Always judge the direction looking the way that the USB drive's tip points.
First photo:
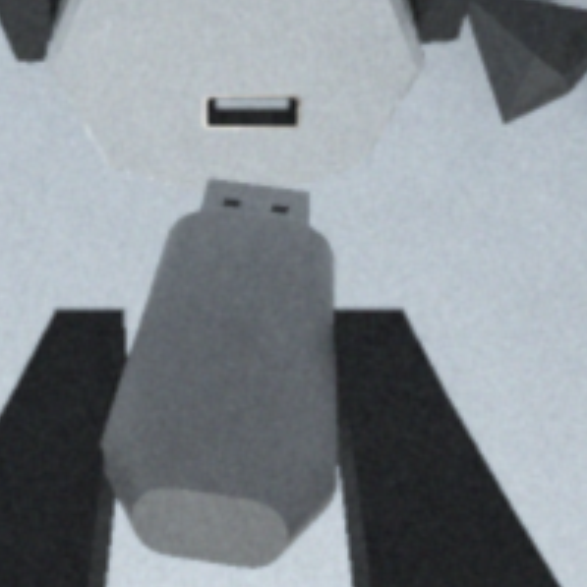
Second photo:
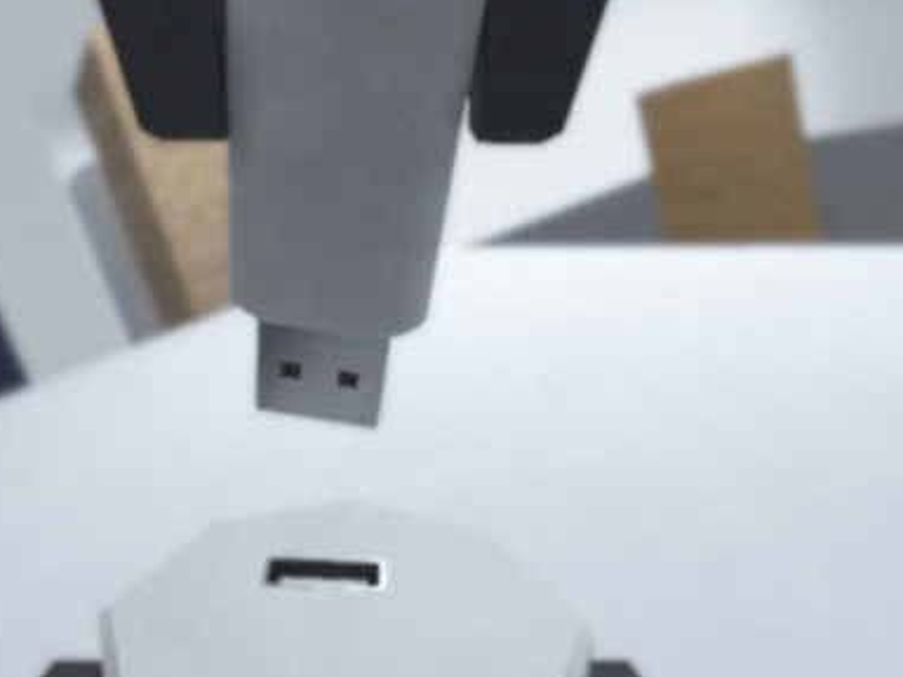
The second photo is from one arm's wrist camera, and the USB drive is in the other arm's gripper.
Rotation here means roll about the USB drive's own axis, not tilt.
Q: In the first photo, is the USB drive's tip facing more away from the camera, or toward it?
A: Away
